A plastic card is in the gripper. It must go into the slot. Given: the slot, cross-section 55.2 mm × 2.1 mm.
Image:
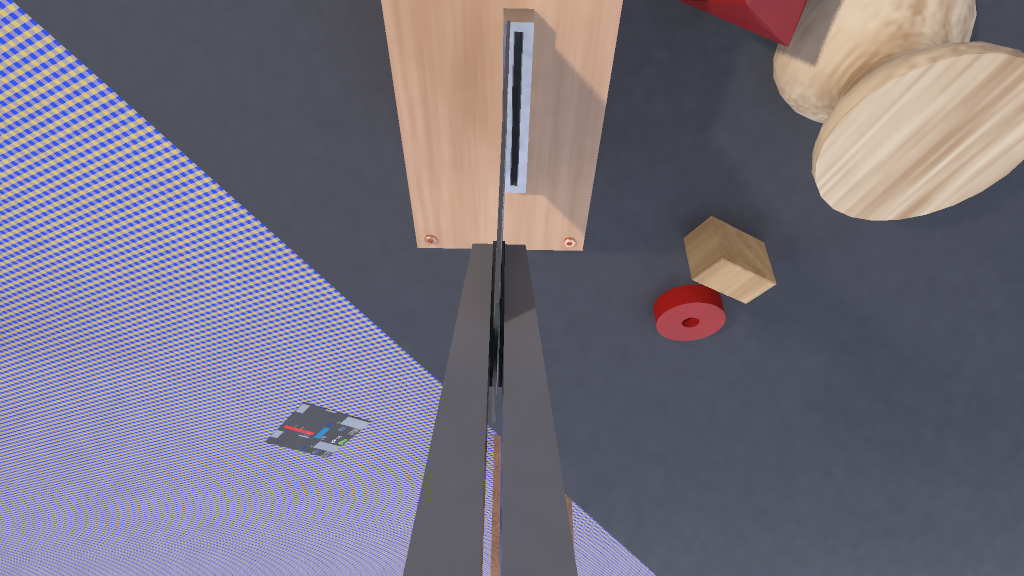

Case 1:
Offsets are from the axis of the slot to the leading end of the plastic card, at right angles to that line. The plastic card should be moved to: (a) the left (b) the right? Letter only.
b

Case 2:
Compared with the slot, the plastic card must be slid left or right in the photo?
Right

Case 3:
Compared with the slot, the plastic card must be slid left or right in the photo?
Right

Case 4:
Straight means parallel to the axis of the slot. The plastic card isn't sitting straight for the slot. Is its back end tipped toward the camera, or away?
Away

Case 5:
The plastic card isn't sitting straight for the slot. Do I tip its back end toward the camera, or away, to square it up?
Toward

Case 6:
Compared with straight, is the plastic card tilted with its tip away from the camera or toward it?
It's tilted with its tip toward the camera.

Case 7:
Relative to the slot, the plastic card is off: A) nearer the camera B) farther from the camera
A

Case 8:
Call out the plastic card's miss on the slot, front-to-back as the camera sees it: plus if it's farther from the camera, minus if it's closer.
-6 mm
